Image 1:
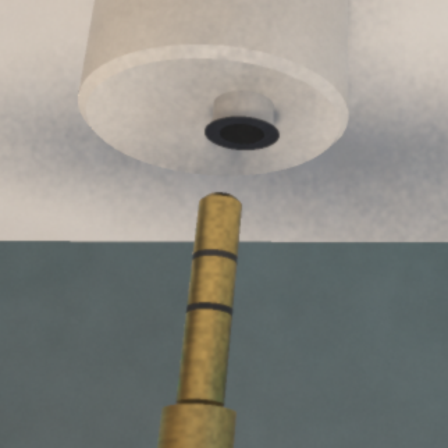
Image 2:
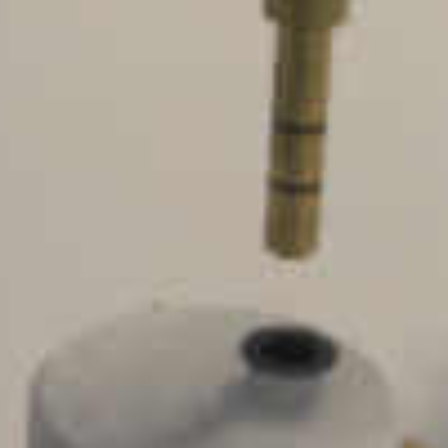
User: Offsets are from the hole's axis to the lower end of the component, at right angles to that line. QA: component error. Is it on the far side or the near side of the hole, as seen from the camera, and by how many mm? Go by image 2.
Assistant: Far side, 3 mm

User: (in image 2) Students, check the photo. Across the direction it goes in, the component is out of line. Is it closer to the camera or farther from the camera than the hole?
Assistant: Farther

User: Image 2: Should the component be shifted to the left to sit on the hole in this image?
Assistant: No
